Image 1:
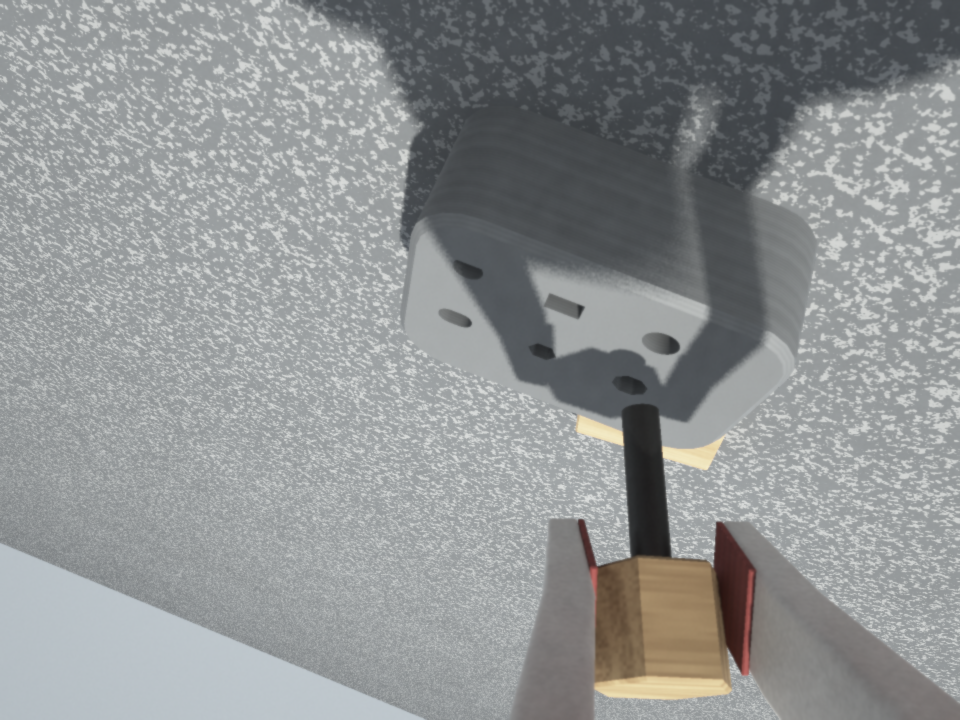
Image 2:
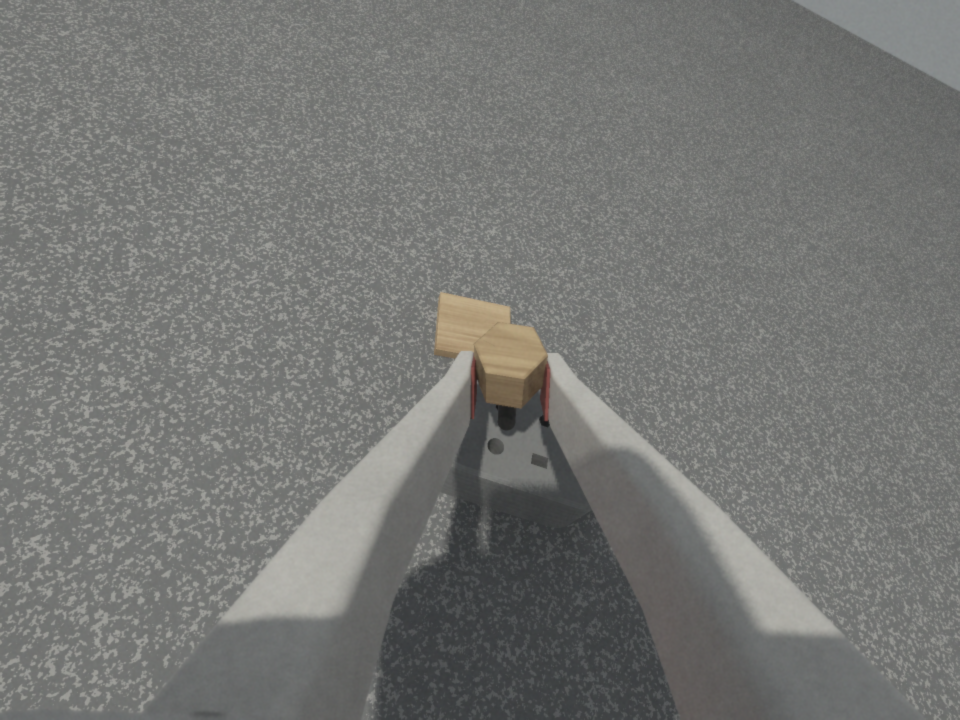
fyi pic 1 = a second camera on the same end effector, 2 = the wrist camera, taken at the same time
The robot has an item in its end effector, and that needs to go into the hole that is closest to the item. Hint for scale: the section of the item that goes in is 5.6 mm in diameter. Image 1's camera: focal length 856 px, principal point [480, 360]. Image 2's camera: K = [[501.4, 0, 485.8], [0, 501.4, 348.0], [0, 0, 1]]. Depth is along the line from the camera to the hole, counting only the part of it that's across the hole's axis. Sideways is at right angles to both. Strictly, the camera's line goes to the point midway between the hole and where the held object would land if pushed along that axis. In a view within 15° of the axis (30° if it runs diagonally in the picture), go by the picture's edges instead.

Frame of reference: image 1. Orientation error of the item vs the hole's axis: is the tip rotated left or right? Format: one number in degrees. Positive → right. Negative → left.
-18

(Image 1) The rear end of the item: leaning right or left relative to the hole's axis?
Right

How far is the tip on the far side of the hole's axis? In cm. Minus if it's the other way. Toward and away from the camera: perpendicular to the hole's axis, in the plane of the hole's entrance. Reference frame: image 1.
0.39

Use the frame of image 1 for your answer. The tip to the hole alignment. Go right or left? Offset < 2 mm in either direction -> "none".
none

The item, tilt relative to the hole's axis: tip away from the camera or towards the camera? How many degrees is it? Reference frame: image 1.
2° towards

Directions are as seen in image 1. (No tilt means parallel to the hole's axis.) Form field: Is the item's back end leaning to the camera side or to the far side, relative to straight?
The back end leans 2° to the far side.
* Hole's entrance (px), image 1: [660, 343]
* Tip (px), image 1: [640, 411]
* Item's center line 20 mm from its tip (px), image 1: [649, 541]
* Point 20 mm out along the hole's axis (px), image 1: [628, 458]
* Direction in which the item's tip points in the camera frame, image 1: [0.02, -0.88, 0.47]
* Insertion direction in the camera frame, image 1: [0.33, -0.82, 0.46]
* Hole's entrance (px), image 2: [495, 446]
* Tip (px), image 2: [506, 422]
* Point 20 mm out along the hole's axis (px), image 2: [517, 419]
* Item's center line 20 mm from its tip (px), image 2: [508, 389]
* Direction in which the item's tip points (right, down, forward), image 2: [0.01, 0.60, 0.80]
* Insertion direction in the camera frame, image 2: [-0.30, 0.55, 0.78]
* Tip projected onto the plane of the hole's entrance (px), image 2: [496, 435]
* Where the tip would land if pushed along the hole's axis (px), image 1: [655, 356]
